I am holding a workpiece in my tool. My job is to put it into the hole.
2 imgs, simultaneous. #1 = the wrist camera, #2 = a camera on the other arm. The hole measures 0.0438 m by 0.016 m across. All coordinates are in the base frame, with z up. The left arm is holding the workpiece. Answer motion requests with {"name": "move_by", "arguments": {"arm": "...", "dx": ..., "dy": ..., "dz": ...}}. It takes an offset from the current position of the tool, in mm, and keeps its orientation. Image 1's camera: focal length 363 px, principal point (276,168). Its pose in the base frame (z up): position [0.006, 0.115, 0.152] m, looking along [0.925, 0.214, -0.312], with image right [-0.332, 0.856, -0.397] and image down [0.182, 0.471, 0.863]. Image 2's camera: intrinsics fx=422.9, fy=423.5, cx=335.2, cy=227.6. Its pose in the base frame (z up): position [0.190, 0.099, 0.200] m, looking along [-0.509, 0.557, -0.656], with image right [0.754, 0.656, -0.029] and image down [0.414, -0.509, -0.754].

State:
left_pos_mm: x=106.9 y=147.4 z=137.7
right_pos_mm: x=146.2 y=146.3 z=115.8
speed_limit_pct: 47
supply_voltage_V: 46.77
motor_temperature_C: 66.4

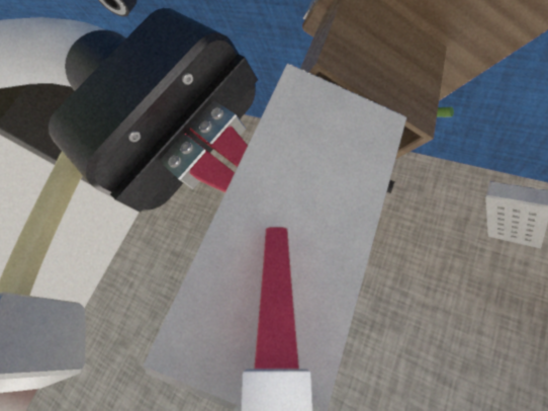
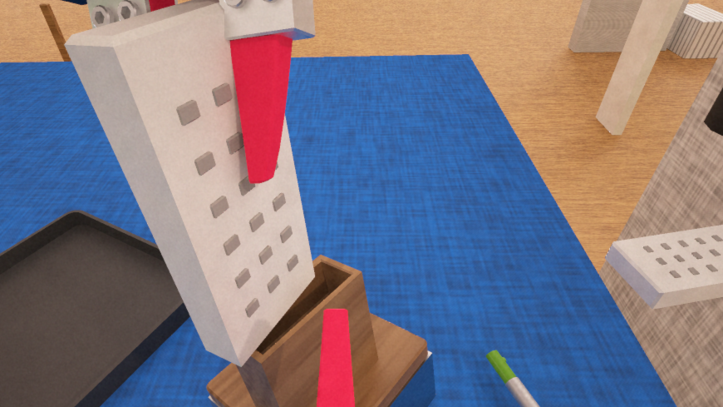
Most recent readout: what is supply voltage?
46.77 V
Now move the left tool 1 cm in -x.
{"name": "move_by", "arguments": {"arm": "left", "dx": -10.0, "dy": 0.0, "dz": 0.0}}
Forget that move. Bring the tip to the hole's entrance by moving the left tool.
{"name": "move_by", "arguments": {"arm": "left", "dx": 4.0, "dy": 10.2, "dz": -0.2}}
